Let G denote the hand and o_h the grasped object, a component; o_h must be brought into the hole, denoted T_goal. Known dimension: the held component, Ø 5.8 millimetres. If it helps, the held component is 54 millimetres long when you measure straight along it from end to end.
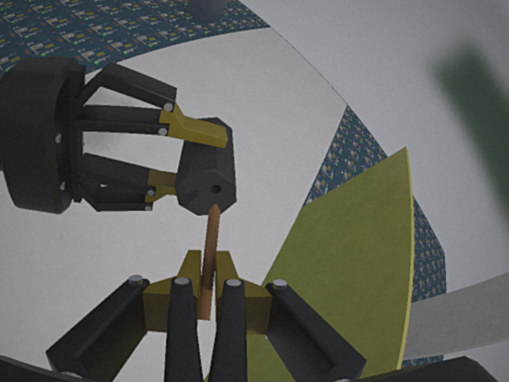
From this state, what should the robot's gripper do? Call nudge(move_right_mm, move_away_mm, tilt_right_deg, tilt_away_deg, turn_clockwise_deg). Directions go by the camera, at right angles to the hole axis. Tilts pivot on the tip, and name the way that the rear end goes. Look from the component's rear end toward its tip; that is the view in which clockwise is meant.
nudge(0.2, 4.4, 5, -21, 0)
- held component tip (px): [215, 204]
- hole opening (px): [215, 189]
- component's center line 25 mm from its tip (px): [209, 255]
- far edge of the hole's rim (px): [215, 193]
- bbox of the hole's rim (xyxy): [210, 184, 221, 193]
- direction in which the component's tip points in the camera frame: [0.09, -0.92, 0.39]
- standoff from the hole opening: 0.0169 m
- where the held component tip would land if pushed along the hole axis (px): [215, 182]
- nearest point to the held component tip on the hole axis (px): [215, 211]
